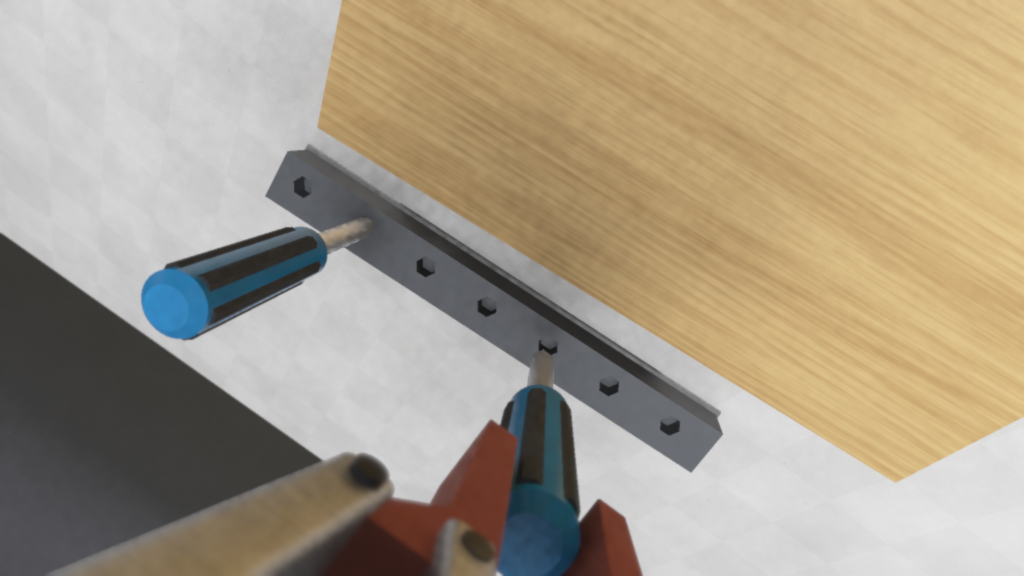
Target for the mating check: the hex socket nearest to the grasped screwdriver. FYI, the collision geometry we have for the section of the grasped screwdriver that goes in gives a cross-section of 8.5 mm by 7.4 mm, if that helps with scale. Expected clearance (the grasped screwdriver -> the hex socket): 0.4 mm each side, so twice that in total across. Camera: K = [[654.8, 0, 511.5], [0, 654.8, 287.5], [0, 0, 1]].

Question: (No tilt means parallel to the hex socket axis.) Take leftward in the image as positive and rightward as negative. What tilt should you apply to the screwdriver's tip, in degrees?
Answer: -3°

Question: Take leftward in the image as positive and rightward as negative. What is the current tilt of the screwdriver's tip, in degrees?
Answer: 3°

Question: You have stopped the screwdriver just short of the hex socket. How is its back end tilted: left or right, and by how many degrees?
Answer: Right, 3°

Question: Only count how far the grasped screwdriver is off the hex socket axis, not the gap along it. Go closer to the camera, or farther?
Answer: Farther.

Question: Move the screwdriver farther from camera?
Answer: Yes

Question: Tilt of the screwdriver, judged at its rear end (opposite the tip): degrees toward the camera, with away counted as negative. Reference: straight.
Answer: 8°

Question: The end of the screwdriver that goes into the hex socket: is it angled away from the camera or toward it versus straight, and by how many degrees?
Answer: Away from the camera, 8°

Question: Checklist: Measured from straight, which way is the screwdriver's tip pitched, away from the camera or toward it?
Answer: The tip is pitched 8° away from the camera.
